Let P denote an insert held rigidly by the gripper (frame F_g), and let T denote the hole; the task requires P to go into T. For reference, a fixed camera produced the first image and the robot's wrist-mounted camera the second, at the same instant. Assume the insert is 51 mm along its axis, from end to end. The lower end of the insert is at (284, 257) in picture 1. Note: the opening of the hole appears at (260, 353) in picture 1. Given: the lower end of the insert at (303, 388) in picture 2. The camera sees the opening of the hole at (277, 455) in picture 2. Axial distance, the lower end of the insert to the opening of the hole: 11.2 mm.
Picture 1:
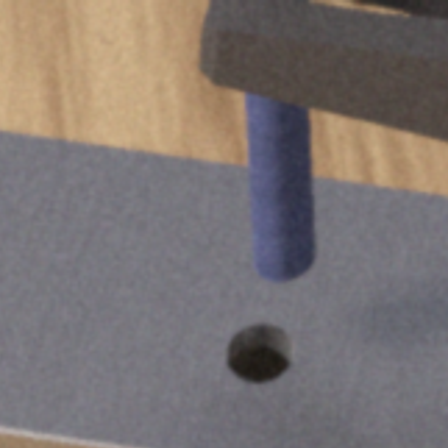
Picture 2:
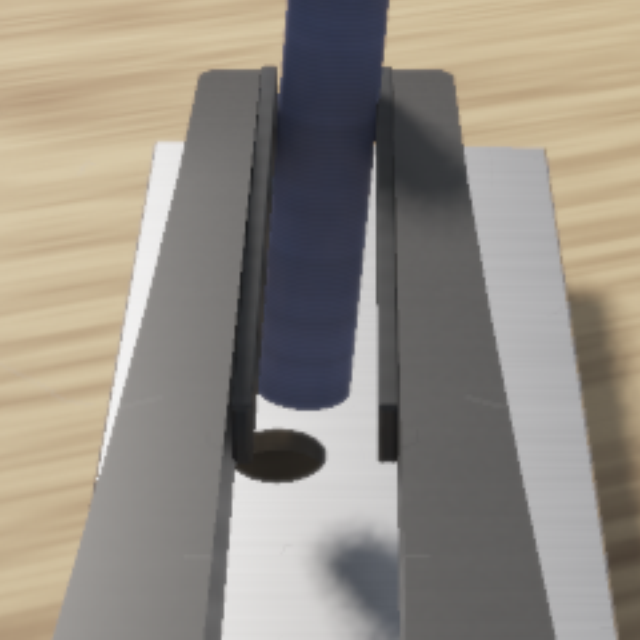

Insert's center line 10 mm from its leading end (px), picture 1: (281, 176)
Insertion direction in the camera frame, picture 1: [-0.06, 0.71, 0.70]
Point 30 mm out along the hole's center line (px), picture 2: (278, 237)
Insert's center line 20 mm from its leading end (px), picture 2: (317, 224)
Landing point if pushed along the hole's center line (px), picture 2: (302, 467)
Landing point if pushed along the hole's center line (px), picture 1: (278, 340)

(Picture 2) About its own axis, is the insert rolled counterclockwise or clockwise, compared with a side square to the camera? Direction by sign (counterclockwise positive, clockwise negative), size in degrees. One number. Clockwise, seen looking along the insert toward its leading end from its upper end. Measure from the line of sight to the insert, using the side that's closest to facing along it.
2

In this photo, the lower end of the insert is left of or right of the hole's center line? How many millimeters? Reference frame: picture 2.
2.6 mm right

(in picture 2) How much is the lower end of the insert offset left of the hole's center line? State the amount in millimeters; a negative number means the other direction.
-2.6

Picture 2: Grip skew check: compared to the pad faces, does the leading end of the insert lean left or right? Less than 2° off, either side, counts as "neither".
Left

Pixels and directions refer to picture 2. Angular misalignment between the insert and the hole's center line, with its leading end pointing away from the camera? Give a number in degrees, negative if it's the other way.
-6

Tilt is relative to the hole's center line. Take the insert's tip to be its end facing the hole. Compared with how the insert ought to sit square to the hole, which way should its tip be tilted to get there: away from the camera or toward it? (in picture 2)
Away from the camera

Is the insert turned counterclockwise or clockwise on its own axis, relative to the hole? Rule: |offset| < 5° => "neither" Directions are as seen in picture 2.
neither

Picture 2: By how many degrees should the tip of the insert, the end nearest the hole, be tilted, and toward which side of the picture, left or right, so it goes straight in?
4° to the right

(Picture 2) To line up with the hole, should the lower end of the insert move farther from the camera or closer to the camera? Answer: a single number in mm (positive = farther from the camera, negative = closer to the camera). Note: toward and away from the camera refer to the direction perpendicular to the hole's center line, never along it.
1.6

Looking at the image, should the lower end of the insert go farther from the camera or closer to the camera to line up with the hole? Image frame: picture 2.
Farther

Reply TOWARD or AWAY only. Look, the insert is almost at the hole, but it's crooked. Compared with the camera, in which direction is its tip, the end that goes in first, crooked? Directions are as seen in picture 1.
TOWARD

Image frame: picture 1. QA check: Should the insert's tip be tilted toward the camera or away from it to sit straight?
The tip should be tilted 4° away from the camera.
